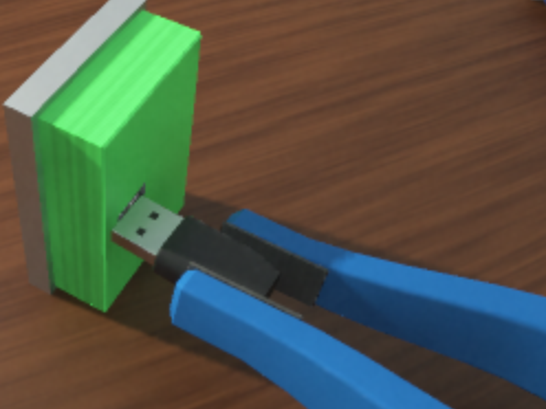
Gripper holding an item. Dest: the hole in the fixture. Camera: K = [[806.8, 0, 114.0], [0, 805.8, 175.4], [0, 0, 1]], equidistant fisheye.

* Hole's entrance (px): (131, 206)
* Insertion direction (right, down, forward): [-0.85, -0.41, 0.34]
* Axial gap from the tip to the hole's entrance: 1.2 mm
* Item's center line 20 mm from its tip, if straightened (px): (204, 256)
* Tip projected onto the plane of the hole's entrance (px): (121, 215)
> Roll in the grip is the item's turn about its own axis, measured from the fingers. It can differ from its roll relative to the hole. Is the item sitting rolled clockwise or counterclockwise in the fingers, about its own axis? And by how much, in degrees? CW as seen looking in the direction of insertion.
14 degrees counterclockwise
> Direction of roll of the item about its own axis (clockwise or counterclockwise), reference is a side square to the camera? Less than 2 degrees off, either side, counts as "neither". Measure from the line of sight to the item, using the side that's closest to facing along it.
Clockwise
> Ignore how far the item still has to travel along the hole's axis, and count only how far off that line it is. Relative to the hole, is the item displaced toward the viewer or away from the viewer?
Toward the viewer
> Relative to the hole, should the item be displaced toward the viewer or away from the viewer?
Away from the viewer
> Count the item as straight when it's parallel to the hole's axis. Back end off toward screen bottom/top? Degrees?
Toward screen bottom, 3°
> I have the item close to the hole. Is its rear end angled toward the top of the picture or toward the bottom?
Bottom
